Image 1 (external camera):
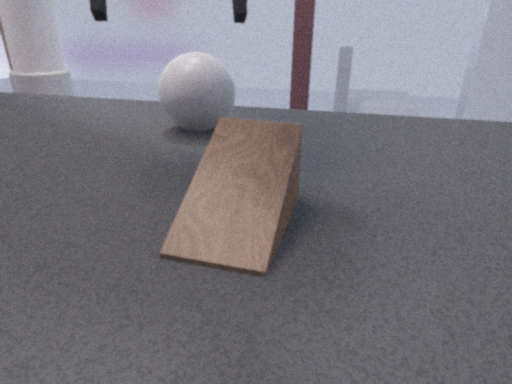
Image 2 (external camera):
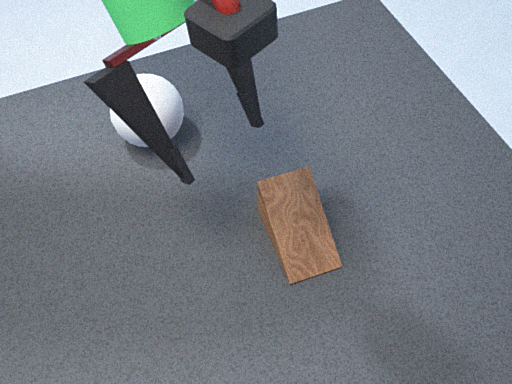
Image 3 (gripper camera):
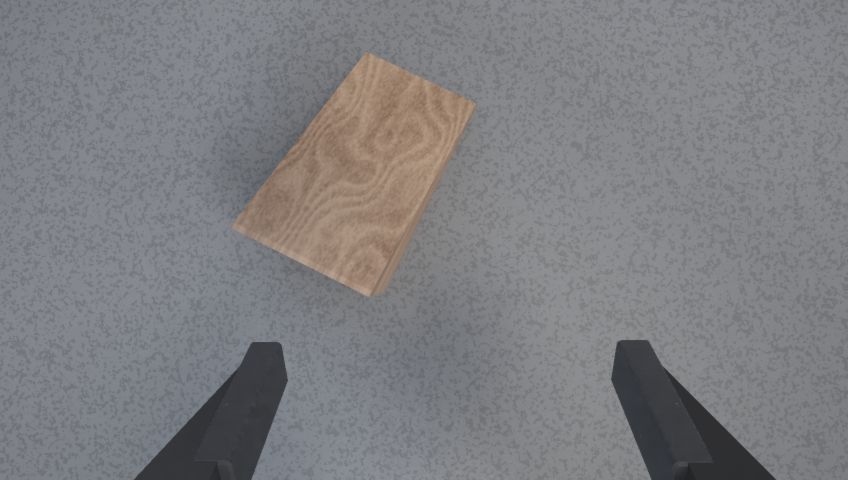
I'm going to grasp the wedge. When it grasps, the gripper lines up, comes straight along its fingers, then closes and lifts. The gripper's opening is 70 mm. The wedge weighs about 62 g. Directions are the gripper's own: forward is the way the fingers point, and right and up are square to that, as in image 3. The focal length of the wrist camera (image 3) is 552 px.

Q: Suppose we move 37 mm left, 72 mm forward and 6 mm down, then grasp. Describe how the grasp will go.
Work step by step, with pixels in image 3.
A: Open fingertips: [233, 240] and [438, 237]
Their height above the table: 34 mm
Way in: clear.
The fingers overlap it by 16 mm from their tips.
Width at the pads: 53 mm
Once gripped, the pads press on it about 10° from head-on.
Weight: about 62 g
Center of mass: [356, 192]
The pads can hold that.
Answer: It's held firmly, and lifts cleanly.

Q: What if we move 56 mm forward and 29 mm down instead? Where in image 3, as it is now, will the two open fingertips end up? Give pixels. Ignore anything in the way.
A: [340, 322] and [554, 321]

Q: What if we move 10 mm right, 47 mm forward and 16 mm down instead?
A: [363, 304] and [596, 302]

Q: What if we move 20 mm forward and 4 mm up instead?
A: [303, 295] and [592, 293]

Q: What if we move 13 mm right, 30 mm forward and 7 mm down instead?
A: [364, 308] and [628, 306]

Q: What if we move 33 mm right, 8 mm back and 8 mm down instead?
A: [438, 415] and [783, 415]

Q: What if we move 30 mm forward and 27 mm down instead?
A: [325, 367] and [571, 366]

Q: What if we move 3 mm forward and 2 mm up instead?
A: [287, 344] and [610, 343]
